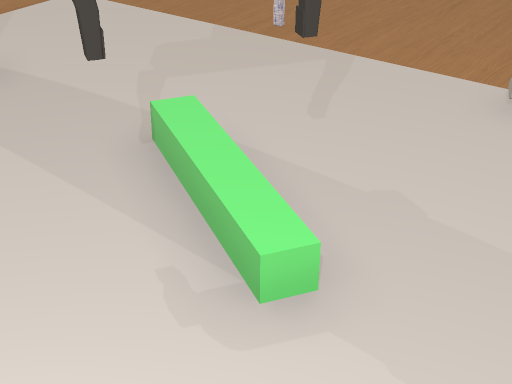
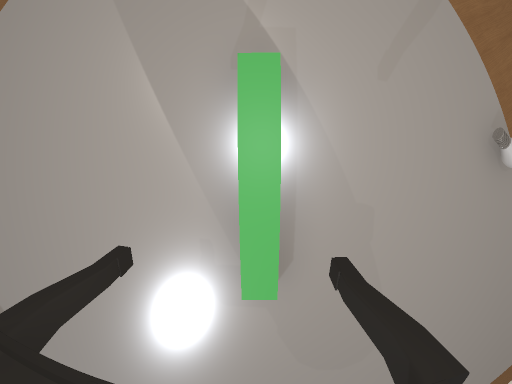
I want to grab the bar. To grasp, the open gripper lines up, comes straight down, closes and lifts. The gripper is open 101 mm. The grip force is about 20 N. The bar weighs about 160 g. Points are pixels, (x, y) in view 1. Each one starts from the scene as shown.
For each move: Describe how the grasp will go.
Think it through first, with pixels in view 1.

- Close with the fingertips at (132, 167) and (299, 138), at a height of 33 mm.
Way in: clear.
Between the pads: nothing. They close 5 mm short of it.
Answer: The fingers miss it, and close on air.

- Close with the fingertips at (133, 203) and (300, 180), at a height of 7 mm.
Way in: clear.
The fingers overlap it by 21 mm from their tips.
Width at the pads: 31 mm
Once gripped, the pads press on it about 5° from head-on.
Weight: about 160 g
Center of mass: (221, 181), 0 mm horizontally from the middle of where it's gripped
The pads can hold that.
Answer: It's held firmly, and lifts cleanly.
